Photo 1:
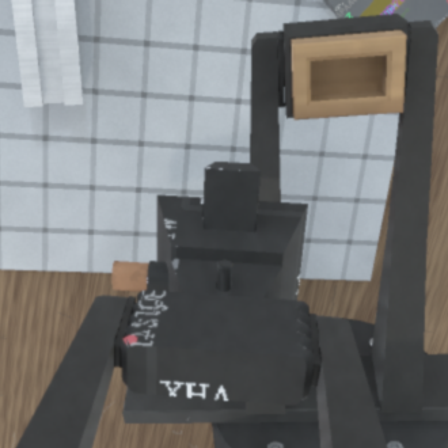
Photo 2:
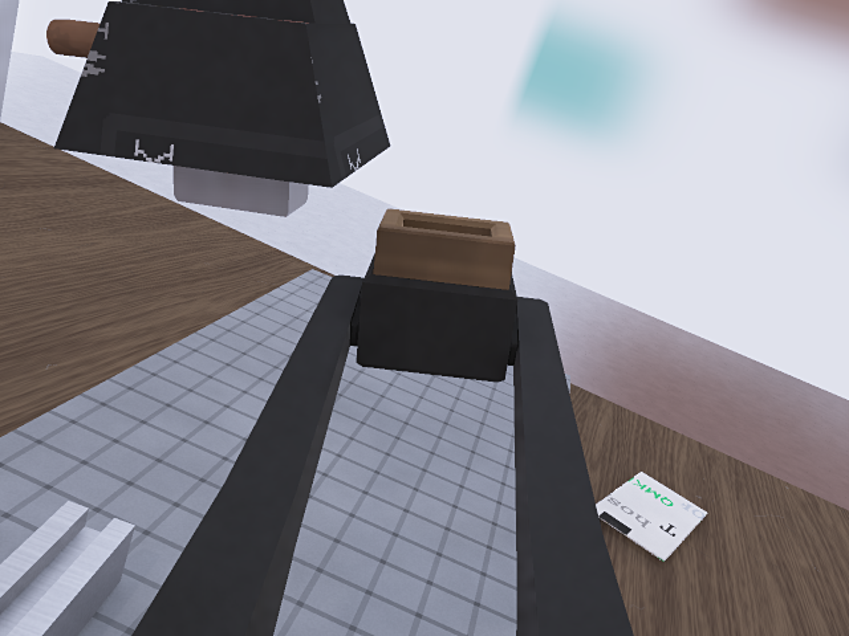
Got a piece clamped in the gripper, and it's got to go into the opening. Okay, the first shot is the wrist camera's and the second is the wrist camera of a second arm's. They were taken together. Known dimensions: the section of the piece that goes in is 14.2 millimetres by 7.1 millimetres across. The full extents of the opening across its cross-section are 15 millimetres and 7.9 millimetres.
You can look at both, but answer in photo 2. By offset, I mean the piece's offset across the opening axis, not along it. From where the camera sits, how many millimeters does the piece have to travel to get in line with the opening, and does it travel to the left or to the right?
28.8 mm, to the right
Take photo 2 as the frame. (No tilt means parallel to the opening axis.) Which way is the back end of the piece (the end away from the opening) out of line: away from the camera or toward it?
Toward it
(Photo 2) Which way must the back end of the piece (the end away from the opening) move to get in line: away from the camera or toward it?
Away from the camera
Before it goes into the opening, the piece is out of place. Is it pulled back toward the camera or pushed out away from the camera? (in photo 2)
Pulled back
